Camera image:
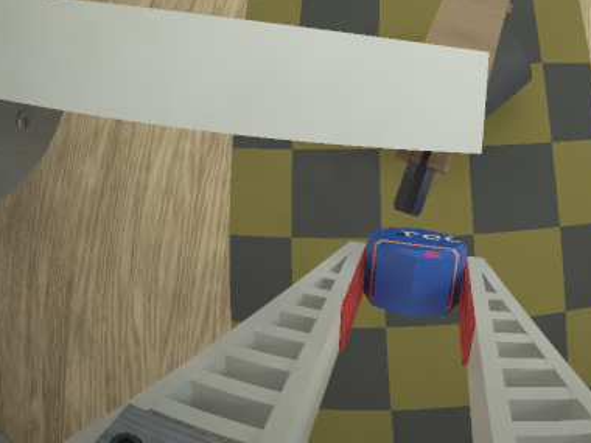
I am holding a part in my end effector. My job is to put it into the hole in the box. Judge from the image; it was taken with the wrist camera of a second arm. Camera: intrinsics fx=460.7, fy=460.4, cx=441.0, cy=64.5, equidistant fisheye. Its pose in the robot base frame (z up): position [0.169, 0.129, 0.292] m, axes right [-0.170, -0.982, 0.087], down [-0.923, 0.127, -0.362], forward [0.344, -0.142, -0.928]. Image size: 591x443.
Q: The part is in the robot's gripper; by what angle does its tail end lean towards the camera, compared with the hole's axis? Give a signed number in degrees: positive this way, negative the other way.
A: -13
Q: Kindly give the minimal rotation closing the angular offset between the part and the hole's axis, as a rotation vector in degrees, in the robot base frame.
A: [-6, -11, 12]
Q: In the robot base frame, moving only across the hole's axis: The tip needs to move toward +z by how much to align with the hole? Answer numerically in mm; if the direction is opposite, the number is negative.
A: -60.8
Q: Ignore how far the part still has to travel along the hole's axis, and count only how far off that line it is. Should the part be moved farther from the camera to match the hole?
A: Yes
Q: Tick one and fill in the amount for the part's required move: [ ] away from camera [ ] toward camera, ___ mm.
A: Away from camera, 62.8 mm
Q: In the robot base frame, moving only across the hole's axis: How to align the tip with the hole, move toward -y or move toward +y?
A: -y
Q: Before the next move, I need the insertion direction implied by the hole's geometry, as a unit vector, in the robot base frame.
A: [-0.93, 0.27, -0.25]
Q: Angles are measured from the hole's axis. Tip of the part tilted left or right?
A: Left
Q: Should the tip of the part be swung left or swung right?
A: It should be swung right.
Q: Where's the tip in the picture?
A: (404, 212)
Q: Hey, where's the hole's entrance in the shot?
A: (402, 234)
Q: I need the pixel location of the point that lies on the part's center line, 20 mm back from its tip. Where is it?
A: (453, 71)
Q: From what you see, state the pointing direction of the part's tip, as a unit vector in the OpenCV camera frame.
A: [-0.31, 0.88, -0.35]
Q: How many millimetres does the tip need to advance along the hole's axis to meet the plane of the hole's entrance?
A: 18.8 mm
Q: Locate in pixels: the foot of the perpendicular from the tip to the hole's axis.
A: (410, 165)
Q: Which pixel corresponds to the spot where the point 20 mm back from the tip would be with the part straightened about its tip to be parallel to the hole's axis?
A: (424, 56)
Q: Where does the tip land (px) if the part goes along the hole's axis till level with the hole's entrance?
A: (389, 343)
